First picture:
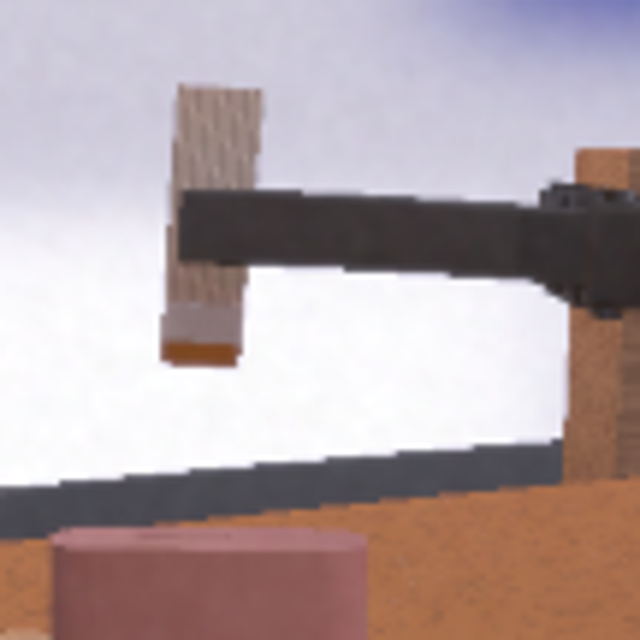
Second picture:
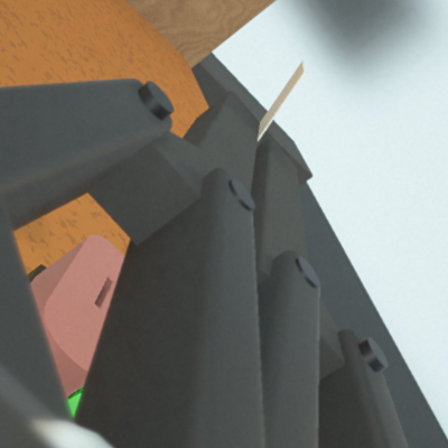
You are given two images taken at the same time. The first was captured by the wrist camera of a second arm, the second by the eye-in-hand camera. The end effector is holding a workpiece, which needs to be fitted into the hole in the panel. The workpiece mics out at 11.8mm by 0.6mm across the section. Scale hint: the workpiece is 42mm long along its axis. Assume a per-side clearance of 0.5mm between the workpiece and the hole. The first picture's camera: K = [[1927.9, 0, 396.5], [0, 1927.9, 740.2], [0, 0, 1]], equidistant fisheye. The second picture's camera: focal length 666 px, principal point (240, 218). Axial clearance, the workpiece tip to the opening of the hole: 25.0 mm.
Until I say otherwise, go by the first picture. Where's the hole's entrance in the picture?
(184, 536)
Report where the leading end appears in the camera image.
(199, 367)
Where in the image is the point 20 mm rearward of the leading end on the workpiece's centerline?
(209, 238)
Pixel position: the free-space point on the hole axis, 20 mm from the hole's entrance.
(186, 401)
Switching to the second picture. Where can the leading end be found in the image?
(189, 233)
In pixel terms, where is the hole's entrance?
(104, 291)
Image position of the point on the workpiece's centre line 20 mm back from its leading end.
(240, 159)
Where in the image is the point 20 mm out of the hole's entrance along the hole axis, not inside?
(172, 242)
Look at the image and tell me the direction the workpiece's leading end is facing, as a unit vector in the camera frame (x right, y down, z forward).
[-0.54, 0.75, 0.38]
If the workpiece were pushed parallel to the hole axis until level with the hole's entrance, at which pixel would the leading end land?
(102, 295)
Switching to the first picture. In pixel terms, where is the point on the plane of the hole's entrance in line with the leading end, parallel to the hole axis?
(197, 537)
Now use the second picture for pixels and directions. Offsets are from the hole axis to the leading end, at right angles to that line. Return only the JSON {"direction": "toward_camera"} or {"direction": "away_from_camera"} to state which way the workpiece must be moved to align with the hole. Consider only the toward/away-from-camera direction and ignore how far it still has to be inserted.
{"direction": "away_from_camera"}
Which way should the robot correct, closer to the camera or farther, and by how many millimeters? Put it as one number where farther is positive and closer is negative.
+2 mm
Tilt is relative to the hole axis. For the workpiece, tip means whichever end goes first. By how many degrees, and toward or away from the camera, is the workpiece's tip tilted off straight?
8 degrees, away from the camera.
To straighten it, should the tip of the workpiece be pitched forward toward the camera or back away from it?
The tip should be pitched forward toward the camera.
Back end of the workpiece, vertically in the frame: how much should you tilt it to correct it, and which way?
18°, down
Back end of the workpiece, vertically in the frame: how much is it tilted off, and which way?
18°, up
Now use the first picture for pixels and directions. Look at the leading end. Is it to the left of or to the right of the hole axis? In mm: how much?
2 mm right
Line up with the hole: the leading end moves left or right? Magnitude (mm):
2 mm left
